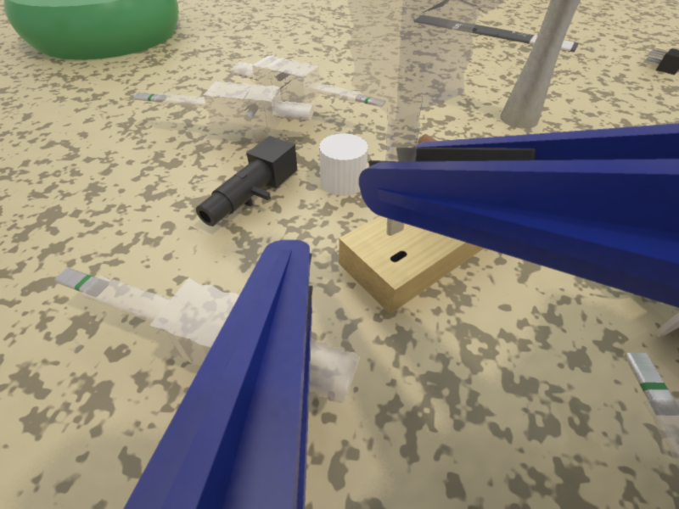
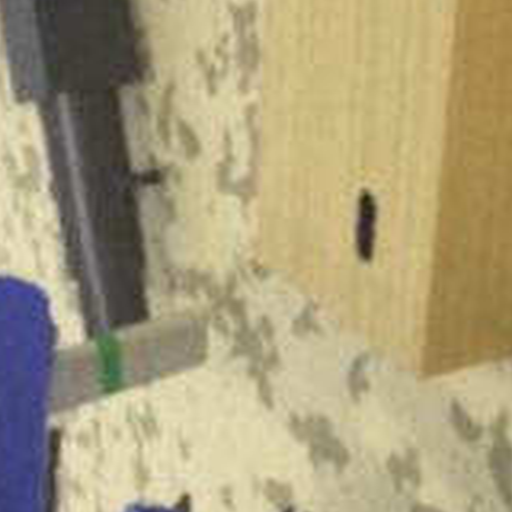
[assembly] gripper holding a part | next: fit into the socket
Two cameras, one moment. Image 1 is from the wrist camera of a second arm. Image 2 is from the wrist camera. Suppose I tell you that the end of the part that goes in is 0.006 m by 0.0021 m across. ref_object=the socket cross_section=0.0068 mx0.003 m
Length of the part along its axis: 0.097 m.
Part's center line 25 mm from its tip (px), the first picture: (400, 163)
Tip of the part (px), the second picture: (202, 335)
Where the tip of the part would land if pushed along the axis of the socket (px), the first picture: (389, 268)
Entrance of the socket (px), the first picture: (398, 256)
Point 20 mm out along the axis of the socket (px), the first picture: (406, 212)
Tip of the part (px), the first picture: (395, 230)
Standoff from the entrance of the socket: 17.4 mm
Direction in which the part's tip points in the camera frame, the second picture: [0.89, -0.28, 0.35]
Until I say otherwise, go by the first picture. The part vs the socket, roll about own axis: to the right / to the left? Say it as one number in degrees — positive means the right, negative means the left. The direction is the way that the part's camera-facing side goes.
-9
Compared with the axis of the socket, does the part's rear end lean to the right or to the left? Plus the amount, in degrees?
Left, 3 degrees
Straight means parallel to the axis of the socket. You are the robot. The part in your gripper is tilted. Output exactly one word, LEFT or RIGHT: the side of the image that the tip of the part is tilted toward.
RIGHT
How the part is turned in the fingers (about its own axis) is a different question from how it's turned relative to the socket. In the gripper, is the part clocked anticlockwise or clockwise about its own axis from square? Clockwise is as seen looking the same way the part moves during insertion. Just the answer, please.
Clockwise
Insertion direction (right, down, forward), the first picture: [-0.01, 0.67, 0.74]
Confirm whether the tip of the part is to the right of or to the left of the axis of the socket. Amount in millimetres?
Left, 2.5 mm
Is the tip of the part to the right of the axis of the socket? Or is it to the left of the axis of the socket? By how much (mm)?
Left, 2.5 mm
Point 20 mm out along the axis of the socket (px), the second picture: (165, 266)
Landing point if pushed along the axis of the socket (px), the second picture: (372, 297)
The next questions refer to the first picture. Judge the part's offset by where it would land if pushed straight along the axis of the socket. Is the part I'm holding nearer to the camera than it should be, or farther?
It's nearer than it should be.
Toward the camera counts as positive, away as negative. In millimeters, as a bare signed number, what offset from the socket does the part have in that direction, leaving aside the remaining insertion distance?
6.0
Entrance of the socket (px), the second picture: (365, 226)
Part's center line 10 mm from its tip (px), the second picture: (96, 369)
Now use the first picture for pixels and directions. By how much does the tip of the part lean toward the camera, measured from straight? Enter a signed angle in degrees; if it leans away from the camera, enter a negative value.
-5°
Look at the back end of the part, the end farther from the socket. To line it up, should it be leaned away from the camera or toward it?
Away
